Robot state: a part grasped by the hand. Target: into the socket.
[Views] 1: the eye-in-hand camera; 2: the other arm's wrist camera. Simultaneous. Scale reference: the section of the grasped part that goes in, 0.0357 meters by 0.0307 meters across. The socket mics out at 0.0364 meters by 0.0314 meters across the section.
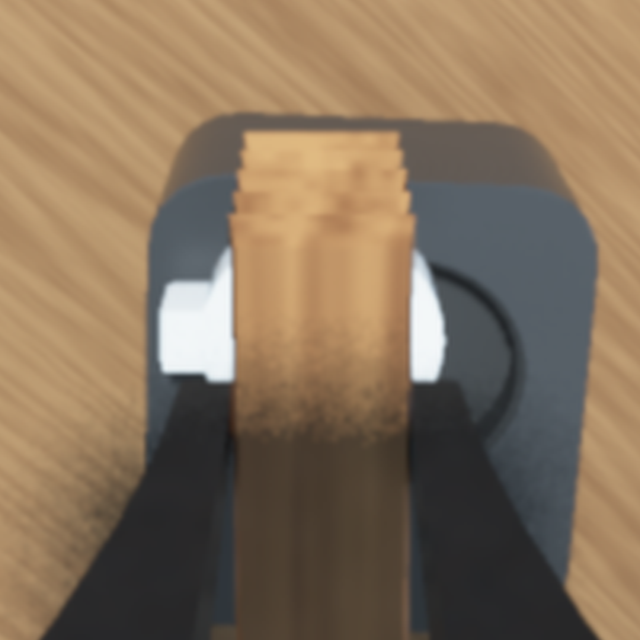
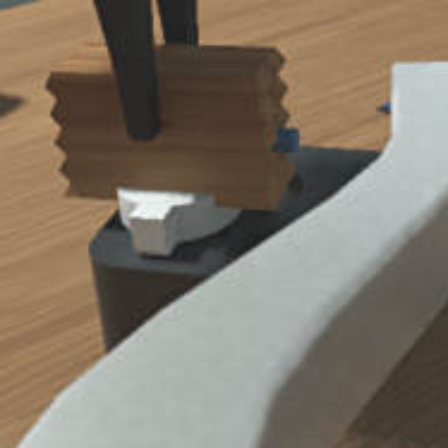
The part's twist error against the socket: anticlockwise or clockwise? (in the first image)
The twist error is anticlockwise.
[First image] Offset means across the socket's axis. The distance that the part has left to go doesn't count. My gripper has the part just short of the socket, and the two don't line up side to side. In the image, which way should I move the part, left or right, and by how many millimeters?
Right, 10 mm
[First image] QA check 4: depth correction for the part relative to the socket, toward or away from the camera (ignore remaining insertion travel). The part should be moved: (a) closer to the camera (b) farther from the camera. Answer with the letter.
b
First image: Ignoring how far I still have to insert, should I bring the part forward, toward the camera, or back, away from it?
I should bring it back.
